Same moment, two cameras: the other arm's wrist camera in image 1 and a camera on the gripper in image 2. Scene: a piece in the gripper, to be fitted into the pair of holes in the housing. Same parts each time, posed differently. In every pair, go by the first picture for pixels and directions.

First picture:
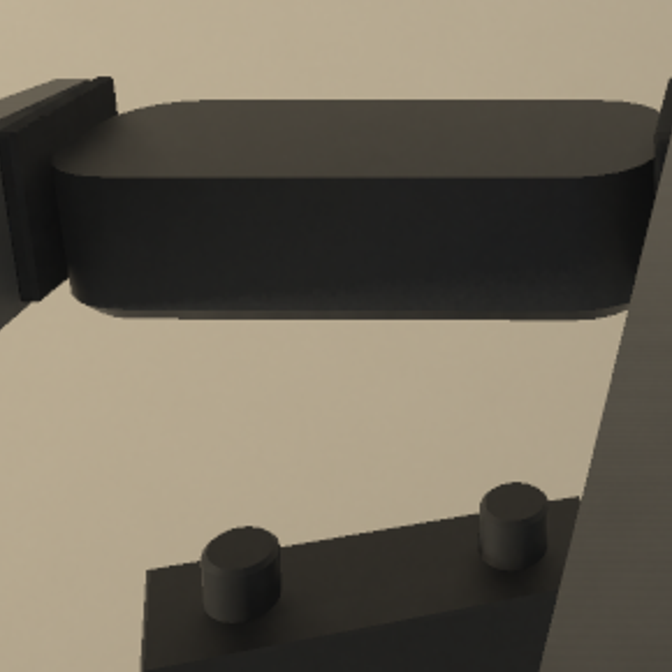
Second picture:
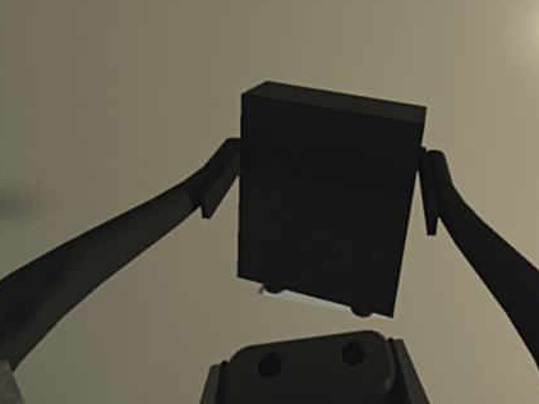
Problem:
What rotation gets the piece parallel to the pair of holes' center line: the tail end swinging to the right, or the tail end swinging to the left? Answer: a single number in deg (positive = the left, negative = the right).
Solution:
-4
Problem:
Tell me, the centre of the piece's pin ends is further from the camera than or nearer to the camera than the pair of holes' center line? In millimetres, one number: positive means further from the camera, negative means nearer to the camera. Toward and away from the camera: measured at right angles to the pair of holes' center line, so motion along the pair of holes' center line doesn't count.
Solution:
-0.7

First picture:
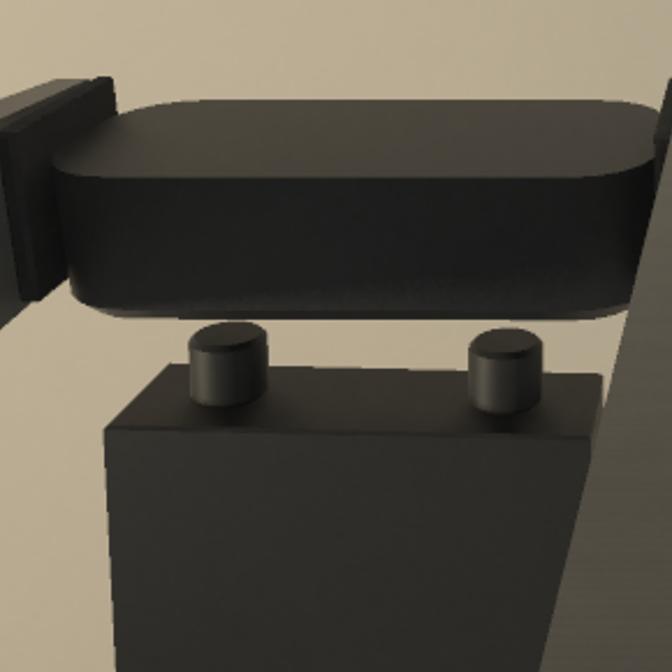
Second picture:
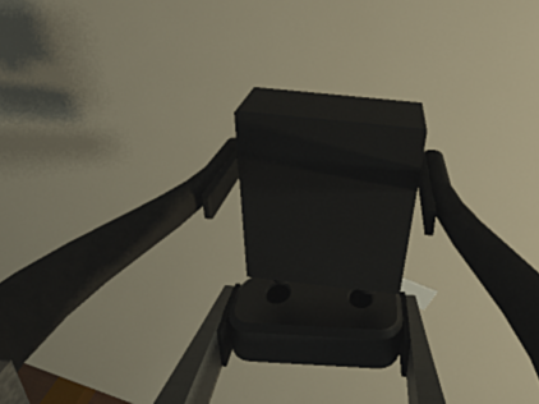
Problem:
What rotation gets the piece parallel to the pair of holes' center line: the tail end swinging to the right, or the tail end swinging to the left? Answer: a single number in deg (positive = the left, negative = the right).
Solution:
-4
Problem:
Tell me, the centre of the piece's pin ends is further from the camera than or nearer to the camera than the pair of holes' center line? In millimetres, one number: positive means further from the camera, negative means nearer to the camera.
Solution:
-0.2

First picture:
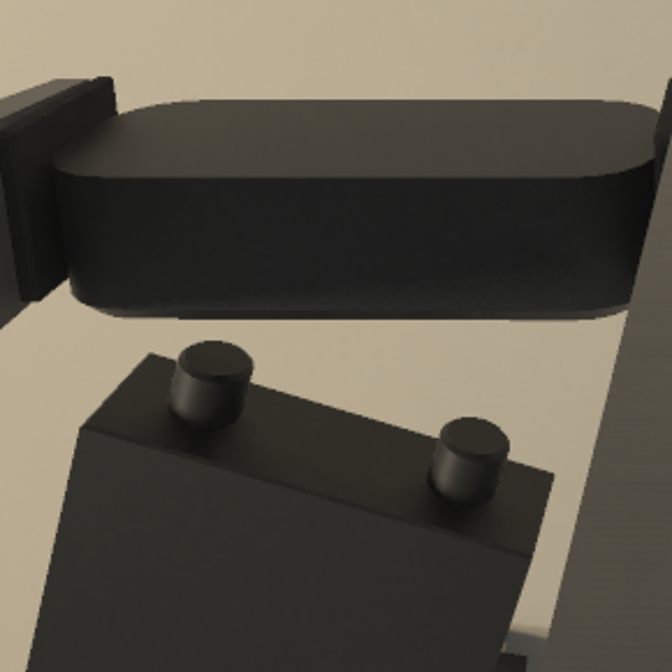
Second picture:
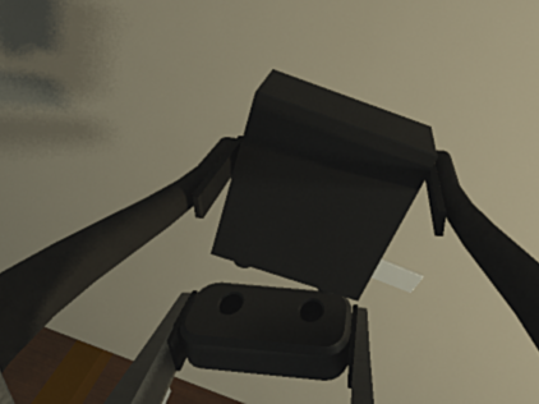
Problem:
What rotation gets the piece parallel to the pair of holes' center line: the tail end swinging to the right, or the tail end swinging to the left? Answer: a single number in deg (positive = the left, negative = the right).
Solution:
-18
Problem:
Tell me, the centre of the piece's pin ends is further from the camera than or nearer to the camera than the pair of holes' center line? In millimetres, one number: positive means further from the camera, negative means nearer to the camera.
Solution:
3.2

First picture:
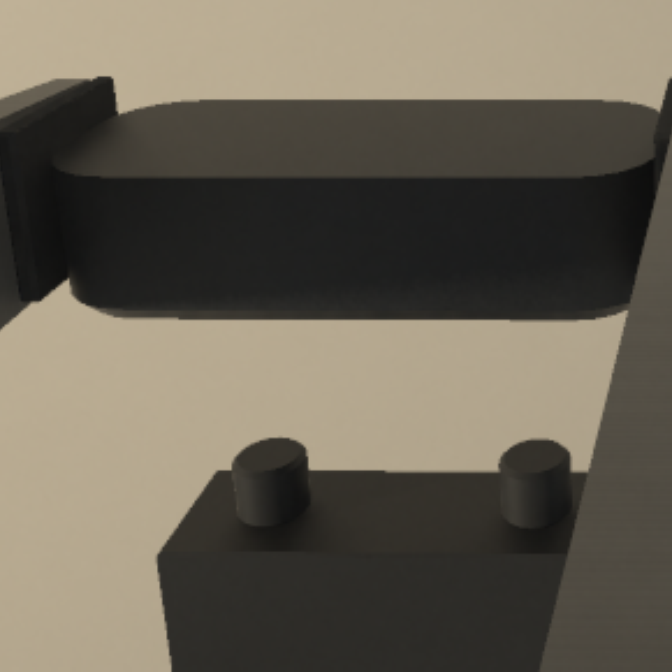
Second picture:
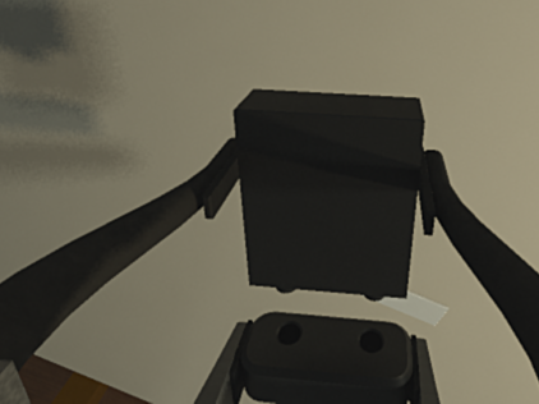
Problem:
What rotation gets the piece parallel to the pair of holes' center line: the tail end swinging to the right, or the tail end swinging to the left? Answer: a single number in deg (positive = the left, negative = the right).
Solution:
0
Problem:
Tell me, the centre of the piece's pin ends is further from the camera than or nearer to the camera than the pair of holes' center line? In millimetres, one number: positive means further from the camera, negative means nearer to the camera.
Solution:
0.0

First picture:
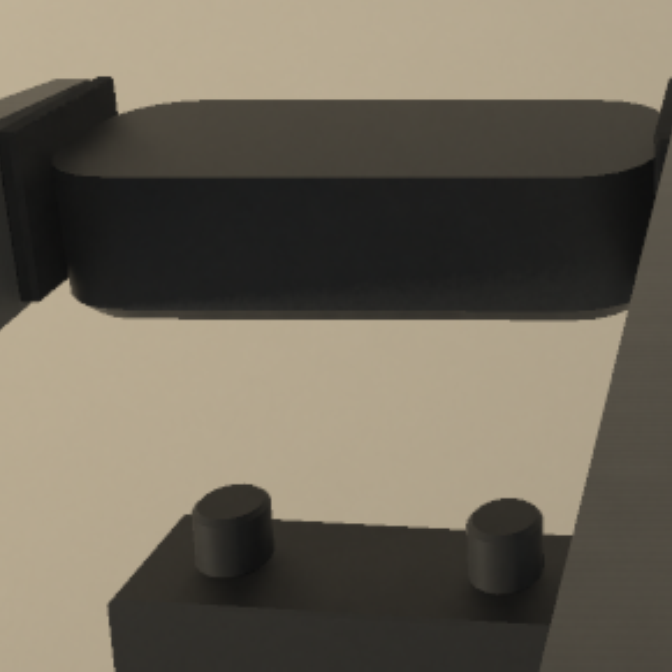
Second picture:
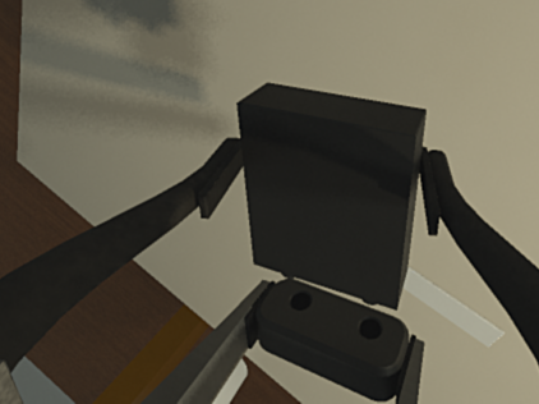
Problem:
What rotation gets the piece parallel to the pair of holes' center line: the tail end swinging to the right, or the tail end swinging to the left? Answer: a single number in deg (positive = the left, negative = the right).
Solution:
-1
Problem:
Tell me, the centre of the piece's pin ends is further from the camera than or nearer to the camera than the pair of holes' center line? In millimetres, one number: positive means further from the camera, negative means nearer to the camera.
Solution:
-6.8
